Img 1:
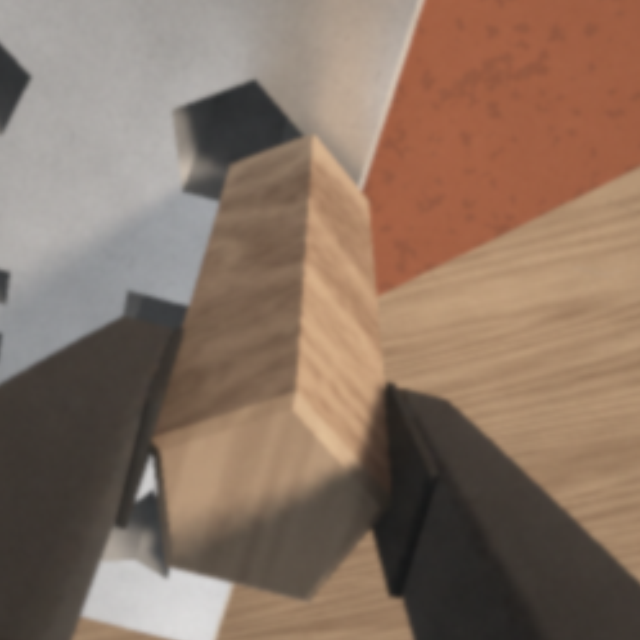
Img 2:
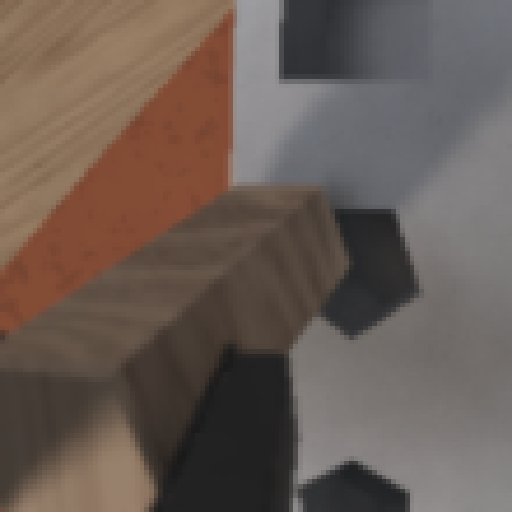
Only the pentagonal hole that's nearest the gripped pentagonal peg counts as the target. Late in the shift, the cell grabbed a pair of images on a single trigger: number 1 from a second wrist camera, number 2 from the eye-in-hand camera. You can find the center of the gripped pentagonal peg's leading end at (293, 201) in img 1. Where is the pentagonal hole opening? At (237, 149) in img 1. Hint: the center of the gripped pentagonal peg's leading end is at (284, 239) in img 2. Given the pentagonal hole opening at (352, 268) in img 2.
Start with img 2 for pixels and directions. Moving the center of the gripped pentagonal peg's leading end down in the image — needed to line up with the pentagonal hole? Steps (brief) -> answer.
Tip at (284, 239), pentagonal hole at (352, 268)
Gap along the axis ≈ 3.8 mm
Pushed straight in, it lands at (288, 238)
Its miss has a component of 29.3 px up in the image
Scale that way ≈ 5.12 px/mm
Offset = 29.3 / 5.12 = 5.7 mm
Final answer: Yes
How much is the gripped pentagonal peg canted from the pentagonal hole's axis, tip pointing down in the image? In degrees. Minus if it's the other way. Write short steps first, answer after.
Tip at (284, 239)
50 mm back along its center line: (204, 316)
If it were straight, that would be at (205, 269)
The difference has a component of 48.1 px down in the image
At about 6.69 px/mm, that's 48.1 / 6.69 = 7.2 mm
Its tail end leans asin(7.2 / 50) = 8° that way, so its tip points up in the image
Final answer: -8
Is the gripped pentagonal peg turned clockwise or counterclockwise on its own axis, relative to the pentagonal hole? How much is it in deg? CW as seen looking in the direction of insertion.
0°
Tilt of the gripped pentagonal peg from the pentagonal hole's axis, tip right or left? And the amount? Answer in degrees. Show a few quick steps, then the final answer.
Tip at (284, 239)
50 mm back along its center line: (204, 316)
If it were straight, that would be at (205, 269)
The difference has a component of 2.2 px left
At about 6.42 px/mm, that's 2.2 / 6.42 = 0.3 mm
Its tail end leans asin(0.3 / 50) = 0° that way
Final answer: 0°
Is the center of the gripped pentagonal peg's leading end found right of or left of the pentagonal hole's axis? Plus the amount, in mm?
12.6 mm left
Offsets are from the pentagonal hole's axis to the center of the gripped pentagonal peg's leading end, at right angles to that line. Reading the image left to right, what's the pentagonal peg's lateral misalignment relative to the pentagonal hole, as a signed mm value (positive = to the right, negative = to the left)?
-12.6 mm
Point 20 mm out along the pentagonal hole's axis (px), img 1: (224, 196)
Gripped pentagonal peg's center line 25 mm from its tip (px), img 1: (288, 248)
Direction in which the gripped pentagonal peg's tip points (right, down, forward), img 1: [0.08, -0.43, 0.90]
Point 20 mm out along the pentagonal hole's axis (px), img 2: (332, 282)
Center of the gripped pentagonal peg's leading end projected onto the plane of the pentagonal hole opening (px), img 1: (295, 192)
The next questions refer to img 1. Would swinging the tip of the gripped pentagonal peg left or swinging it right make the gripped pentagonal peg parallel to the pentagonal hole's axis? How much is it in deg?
1° right
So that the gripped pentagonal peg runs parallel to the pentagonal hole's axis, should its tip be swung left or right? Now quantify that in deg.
1° right
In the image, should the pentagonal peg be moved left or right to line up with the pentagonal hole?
Left
